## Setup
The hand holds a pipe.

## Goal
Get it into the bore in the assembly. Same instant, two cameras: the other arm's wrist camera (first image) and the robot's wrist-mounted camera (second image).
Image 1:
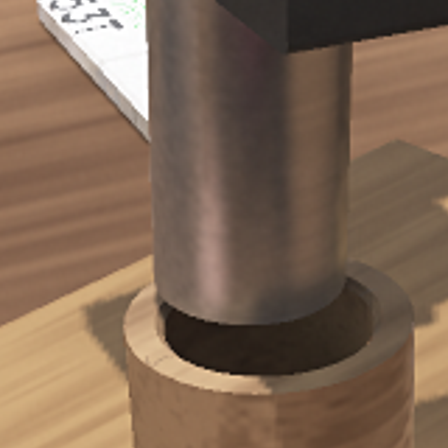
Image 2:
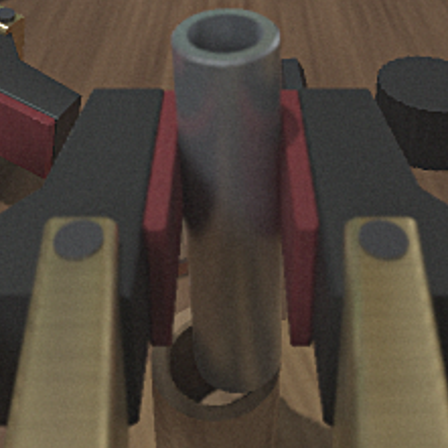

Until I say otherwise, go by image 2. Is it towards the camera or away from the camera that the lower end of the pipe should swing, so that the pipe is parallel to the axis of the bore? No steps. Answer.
towards

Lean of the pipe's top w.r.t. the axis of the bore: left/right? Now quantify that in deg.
left, 1.8°

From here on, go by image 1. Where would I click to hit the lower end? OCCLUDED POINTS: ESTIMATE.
[249, 275]

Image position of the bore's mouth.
[268, 317]

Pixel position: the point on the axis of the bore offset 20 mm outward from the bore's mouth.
[257, 27]

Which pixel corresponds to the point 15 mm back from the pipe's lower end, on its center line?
[249, 64]

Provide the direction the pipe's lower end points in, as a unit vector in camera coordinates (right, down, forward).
[0.02, 0.82, 0.58]

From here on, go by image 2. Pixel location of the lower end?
[237, 350]

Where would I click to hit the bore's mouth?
[215, 356]

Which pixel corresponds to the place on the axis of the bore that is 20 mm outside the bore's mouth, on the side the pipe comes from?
[214, 250]

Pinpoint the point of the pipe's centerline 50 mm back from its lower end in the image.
[226, 53]

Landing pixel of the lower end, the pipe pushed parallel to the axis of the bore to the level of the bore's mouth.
[237, 357]

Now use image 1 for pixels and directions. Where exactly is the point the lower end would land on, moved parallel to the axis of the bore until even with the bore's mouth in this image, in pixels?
[250, 295]

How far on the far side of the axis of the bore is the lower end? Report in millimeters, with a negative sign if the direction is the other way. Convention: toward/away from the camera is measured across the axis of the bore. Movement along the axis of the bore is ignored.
+3.0

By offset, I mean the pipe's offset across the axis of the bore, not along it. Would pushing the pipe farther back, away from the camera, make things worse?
Yes
